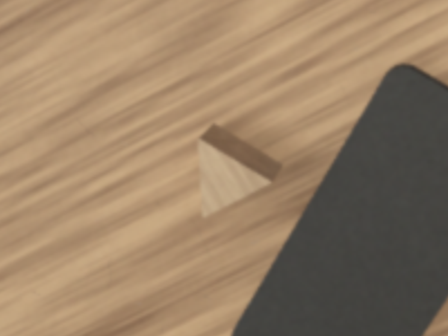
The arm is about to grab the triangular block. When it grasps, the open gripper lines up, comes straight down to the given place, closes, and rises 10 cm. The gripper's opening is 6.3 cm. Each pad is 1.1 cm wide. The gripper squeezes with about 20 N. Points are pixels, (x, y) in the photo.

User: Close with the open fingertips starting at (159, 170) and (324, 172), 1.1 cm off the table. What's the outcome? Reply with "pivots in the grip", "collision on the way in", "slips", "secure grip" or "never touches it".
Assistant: secure grip
